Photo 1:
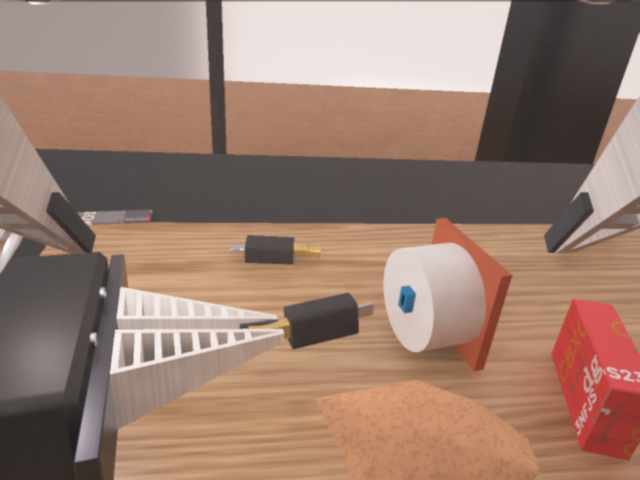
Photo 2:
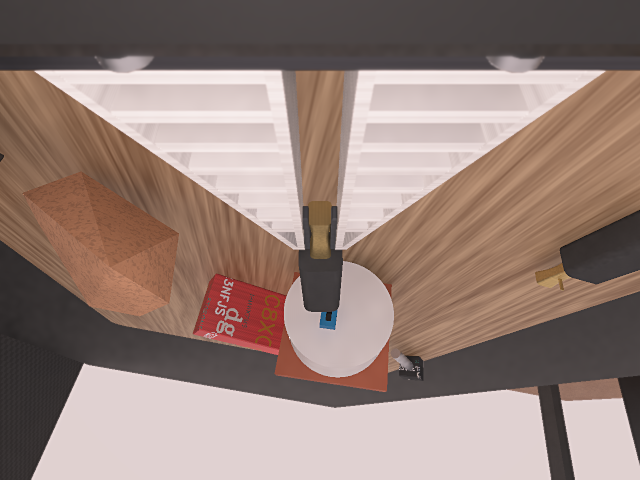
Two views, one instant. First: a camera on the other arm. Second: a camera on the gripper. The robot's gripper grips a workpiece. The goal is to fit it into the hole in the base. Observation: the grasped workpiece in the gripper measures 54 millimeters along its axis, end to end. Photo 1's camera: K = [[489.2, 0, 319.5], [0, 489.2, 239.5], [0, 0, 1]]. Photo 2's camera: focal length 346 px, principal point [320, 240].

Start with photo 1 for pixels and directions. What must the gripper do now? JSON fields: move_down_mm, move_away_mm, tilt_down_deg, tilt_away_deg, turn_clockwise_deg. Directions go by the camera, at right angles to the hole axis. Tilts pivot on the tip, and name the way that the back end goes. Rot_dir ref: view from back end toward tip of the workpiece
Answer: {"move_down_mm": -1.6, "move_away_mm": 2.5, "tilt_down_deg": -4, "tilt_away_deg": -2, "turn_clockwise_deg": 8}

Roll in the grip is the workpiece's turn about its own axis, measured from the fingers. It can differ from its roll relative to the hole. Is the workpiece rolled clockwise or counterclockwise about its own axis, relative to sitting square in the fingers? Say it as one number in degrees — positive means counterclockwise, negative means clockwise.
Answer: 0
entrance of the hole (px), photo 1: [402, 300]
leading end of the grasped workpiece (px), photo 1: [372, 308]
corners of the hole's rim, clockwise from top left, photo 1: [402, 293], [404, 296], [402, 307], [400, 303]
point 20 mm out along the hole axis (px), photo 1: [361, 306]
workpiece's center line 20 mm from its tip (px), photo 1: [329, 318]
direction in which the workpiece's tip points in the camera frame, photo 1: [0.95, -0.17, 0.27]
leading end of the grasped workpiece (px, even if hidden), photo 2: [321, 301]
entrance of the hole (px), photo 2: [329, 313]
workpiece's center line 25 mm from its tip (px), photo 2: [321, 269]
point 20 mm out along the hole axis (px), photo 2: [329, 297]
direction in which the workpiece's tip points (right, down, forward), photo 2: [0.01, 0.55, 0.83]
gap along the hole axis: 16 mm
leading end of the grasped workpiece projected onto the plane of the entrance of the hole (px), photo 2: [321, 313]
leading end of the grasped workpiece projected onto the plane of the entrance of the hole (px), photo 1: [405, 303]
